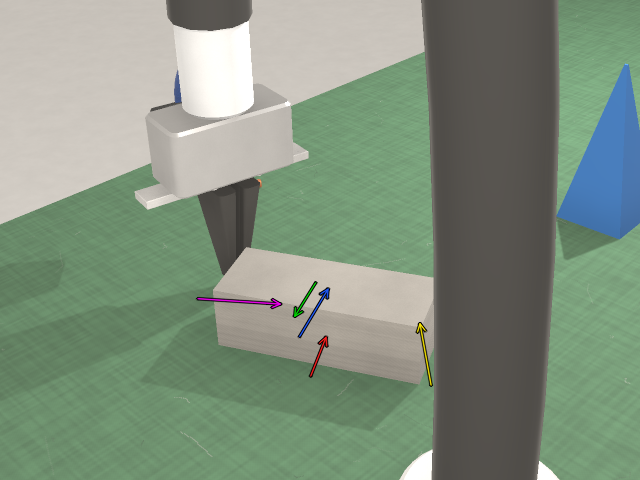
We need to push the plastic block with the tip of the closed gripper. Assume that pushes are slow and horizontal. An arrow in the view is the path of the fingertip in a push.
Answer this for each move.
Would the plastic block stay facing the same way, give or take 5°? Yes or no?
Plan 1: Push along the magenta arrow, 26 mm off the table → Yes
